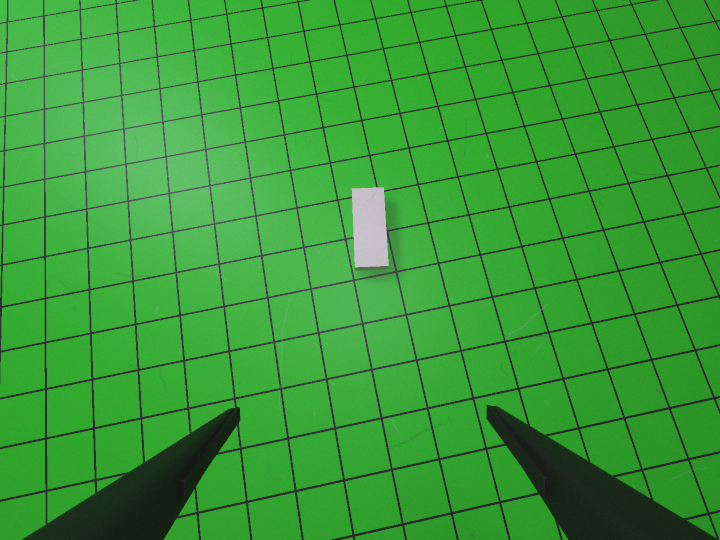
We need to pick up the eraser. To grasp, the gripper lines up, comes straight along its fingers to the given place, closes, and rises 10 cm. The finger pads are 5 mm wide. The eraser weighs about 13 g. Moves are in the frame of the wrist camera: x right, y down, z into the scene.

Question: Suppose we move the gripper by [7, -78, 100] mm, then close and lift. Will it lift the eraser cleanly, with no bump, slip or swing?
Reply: Yes.

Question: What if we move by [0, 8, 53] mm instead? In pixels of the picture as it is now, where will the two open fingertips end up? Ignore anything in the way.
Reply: [281, 379] and [442, 378]

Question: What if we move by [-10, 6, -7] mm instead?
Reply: [200, 443] and [465, 441]

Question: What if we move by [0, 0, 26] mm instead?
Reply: [265, 383] and [459, 381]

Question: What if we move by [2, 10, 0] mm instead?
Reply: [245, 442] and [491, 440]

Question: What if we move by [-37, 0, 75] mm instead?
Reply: [232, 352] and [372, 350]

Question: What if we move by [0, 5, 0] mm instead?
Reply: [240, 428] and [486, 426]

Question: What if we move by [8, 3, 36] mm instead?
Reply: [289, 382] and [470, 380]
